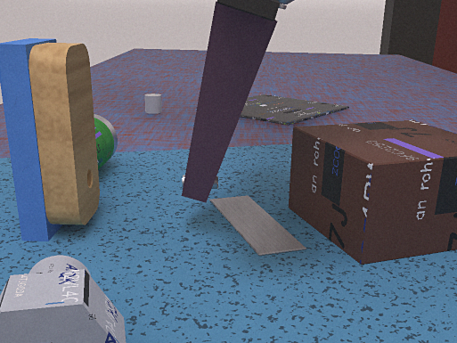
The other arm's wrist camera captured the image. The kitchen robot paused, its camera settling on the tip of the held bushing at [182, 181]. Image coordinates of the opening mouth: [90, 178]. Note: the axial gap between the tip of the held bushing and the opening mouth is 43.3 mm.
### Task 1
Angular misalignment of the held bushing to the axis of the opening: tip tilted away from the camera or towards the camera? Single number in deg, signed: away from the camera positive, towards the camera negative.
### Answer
0

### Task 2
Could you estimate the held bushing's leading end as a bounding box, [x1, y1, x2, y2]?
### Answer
[182, 175, 183, 188]

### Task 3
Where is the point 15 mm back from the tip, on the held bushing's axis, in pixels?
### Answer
[215, 182]

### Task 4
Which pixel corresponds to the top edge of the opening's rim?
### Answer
[90, 169]

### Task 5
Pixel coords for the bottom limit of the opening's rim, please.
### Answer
[90, 186]

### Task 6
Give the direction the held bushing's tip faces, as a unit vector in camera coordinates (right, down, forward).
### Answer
[-1.00, -0.03, 0.01]

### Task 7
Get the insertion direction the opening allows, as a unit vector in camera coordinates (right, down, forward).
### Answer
[-1.00, -0.03, 0.01]

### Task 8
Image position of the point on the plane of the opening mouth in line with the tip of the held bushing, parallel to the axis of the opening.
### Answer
[90, 178]
